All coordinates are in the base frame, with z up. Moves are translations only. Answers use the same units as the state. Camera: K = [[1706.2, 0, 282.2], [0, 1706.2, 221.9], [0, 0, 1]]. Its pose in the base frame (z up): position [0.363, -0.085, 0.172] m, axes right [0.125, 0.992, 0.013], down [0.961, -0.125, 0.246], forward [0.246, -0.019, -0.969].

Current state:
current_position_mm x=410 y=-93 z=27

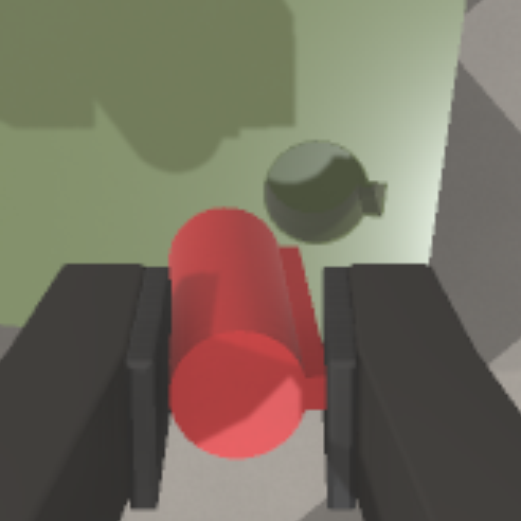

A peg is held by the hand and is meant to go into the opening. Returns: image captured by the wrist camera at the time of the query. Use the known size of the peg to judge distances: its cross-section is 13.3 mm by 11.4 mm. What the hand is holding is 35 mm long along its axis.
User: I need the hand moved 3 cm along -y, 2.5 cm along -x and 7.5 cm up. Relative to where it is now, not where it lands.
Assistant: x=-25 y=-30 z=75
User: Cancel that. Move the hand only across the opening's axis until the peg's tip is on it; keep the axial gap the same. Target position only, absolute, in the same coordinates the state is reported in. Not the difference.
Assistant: x=411 y=-83 z=27
